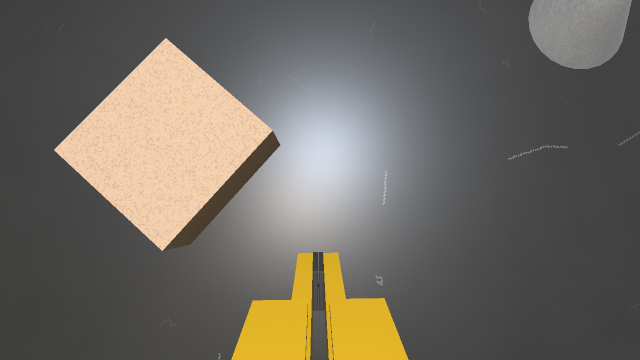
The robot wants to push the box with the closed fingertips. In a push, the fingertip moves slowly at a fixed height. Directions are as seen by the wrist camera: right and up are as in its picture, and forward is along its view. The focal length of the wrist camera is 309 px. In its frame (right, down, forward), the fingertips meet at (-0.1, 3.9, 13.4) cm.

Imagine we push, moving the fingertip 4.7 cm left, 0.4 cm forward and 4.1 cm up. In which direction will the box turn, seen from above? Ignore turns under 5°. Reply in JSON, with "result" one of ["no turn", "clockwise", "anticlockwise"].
{"result": "no turn"}

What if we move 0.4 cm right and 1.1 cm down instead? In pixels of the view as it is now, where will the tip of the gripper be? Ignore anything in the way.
(327, 293)

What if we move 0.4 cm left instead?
(308, 268)

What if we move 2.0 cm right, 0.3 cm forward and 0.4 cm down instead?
(362, 276)
